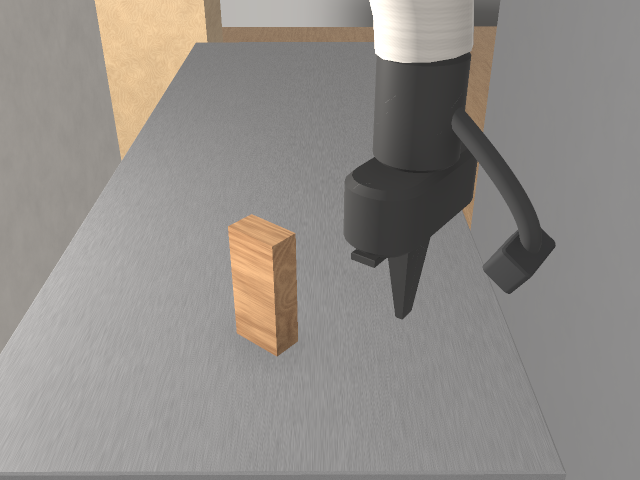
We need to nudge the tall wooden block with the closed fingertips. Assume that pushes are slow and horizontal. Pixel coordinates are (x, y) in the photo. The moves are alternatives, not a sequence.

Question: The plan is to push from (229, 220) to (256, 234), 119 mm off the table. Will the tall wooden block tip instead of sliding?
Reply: Yes.

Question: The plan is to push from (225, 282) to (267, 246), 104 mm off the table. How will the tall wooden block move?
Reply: It starts to tip over.

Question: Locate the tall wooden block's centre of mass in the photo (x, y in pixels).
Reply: (264, 286)
